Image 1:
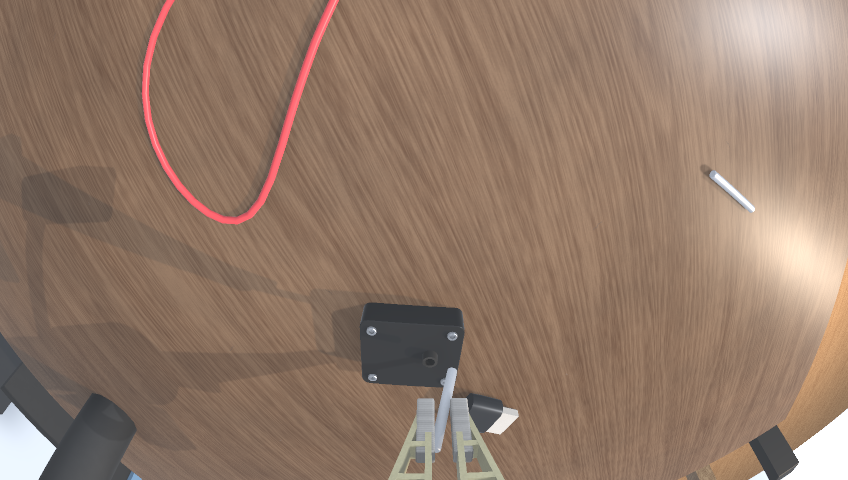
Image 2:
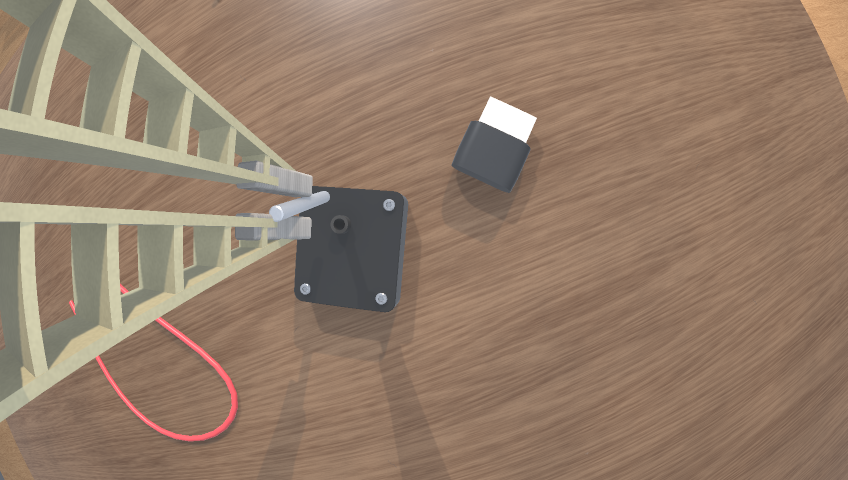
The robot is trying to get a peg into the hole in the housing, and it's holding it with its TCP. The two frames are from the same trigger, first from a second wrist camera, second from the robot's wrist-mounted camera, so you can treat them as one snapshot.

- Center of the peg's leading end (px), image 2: (324, 196)
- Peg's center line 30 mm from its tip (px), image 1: (440, 425)
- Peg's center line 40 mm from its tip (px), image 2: (278, 213)

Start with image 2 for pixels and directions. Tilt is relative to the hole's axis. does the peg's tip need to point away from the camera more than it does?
no

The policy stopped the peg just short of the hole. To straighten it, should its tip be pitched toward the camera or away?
Its tip should be pitched toward the camera.
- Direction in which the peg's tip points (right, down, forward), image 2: [0.05, -0.21, 0.98]
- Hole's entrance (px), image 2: (339, 224)
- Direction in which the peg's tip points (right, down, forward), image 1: [0.20, -0.47, 0.86]
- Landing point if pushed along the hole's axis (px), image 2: (331, 198)
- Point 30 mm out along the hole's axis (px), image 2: (309, 222)
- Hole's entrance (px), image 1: (429, 362)

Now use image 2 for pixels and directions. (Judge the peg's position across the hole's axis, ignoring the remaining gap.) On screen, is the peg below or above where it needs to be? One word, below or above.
above

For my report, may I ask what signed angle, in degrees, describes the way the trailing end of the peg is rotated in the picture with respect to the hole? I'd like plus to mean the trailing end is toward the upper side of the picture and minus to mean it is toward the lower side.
-11°

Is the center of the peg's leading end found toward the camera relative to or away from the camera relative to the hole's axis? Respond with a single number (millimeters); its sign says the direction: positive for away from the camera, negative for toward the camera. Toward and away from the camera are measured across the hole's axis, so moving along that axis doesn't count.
4.8
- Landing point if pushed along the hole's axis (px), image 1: (451, 357)
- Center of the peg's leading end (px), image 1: (452, 370)
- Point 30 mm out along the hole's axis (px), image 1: (430, 414)
